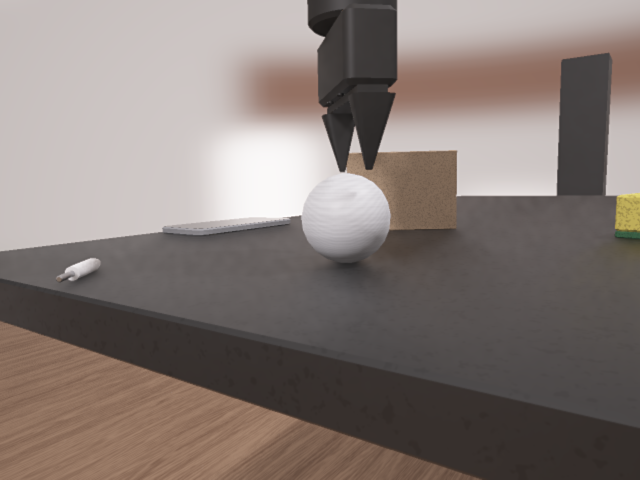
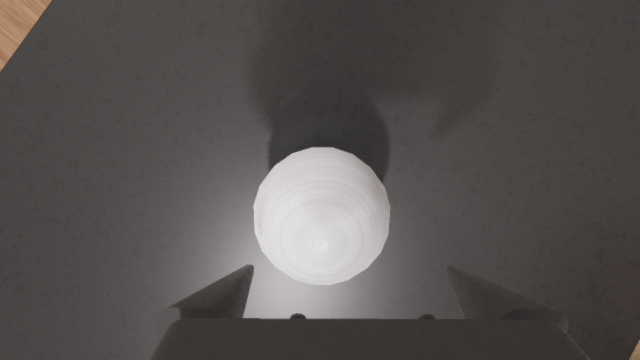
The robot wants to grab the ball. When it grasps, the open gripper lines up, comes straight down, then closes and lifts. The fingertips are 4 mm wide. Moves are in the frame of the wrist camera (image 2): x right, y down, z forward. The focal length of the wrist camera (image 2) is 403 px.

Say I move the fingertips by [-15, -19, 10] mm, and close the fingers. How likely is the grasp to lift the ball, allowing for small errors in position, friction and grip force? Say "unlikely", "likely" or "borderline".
borderline
